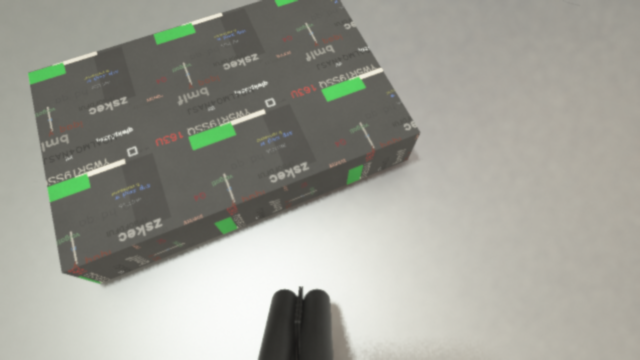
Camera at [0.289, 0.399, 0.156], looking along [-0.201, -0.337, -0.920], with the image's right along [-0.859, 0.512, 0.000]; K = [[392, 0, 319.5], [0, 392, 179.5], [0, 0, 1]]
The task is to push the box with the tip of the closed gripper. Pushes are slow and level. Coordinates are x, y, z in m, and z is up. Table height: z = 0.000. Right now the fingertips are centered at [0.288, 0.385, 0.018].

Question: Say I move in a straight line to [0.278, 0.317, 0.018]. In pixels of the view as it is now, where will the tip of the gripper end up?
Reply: [237, 140]

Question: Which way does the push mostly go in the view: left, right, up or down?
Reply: up

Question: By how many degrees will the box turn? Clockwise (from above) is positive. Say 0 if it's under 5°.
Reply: 0
